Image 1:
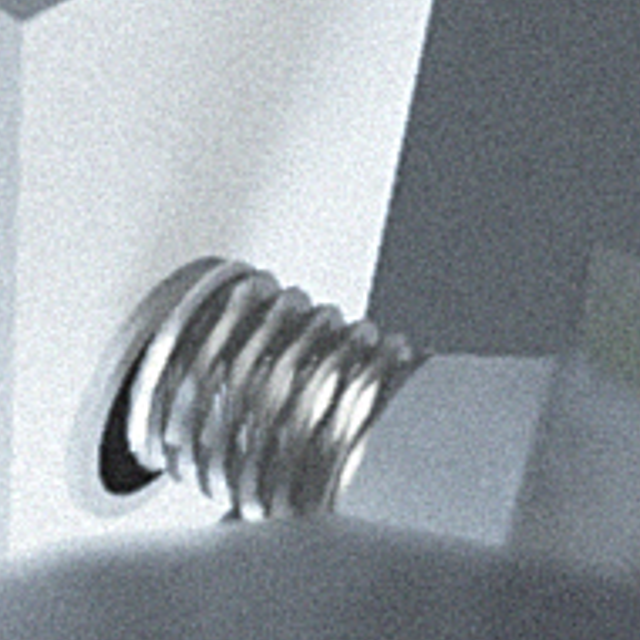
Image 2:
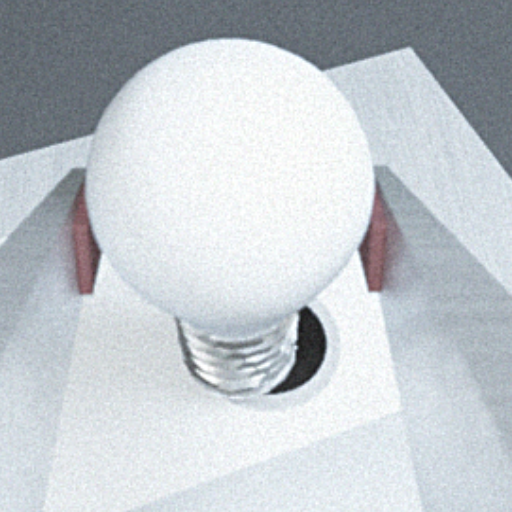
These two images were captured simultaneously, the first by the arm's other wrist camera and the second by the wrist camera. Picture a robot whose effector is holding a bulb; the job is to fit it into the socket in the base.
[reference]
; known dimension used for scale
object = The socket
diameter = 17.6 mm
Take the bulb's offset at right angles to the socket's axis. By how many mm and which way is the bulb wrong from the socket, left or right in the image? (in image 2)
4.3 mm left
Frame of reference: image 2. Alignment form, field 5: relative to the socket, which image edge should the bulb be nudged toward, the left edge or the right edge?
Right edge
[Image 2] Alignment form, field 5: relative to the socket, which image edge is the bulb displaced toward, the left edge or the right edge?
Left edge
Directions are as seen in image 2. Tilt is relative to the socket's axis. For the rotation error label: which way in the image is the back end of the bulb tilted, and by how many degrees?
Left, 1.8°
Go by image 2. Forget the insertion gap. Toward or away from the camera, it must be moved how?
Away from the camera
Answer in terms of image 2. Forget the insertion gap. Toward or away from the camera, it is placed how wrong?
Too much toward the camera
